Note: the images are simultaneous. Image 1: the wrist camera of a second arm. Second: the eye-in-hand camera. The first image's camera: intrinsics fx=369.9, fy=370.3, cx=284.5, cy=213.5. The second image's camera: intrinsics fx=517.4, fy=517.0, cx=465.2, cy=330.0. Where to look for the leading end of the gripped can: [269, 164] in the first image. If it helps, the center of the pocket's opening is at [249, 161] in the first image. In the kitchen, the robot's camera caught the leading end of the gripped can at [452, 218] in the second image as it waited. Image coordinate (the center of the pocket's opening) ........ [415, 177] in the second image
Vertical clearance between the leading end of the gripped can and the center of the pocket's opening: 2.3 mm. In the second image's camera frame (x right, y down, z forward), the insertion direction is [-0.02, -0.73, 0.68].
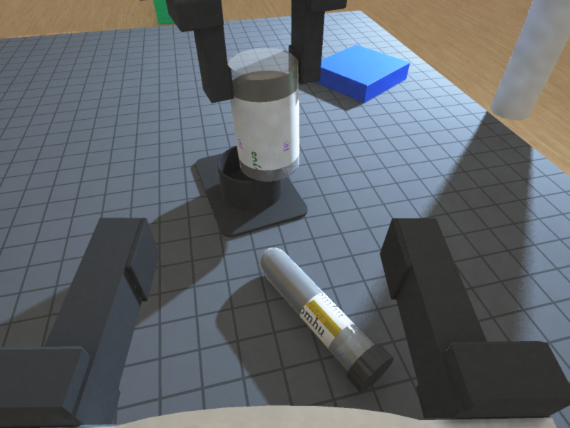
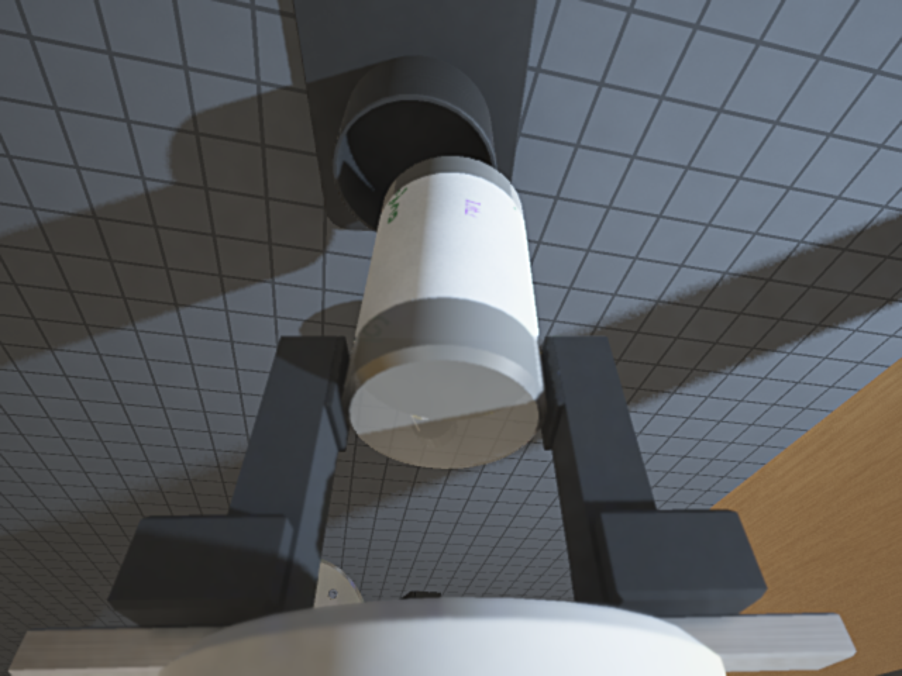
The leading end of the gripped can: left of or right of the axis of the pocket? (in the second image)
Right

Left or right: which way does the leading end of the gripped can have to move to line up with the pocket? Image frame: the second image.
Left

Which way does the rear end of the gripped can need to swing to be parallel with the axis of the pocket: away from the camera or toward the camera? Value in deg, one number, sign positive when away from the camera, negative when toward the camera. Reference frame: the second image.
+0.9

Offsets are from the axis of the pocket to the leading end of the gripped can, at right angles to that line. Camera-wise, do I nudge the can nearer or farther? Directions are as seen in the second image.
nearer

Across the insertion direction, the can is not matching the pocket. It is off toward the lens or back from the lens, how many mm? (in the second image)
Back from the lens, 12.4 mm.

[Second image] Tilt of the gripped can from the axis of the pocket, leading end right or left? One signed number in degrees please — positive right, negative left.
+1.8

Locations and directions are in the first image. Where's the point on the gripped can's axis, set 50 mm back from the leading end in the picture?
[264, 103]

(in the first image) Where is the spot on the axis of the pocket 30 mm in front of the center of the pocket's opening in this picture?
[246, 127]

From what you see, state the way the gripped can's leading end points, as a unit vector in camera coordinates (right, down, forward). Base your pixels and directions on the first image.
[0.04, 0.71, 0.70]

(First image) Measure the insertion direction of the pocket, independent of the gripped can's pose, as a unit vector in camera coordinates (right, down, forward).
[0.00, 0.71, 0.70]

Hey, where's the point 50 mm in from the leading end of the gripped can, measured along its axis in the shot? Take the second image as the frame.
[448, 329]

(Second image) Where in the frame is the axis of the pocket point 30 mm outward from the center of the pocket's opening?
[410, 237]

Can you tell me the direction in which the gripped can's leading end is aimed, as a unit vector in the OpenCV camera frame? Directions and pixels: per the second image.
[0.01, -0.72, 0.70]

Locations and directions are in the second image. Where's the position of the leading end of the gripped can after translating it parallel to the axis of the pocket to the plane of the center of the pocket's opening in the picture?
[452, 214]

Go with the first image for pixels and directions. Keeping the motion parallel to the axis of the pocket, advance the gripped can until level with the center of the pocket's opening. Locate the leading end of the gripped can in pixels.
[269, 166]

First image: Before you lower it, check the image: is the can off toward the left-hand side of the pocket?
No

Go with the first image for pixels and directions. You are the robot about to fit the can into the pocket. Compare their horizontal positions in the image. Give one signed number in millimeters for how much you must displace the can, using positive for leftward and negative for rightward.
+15.1 mm
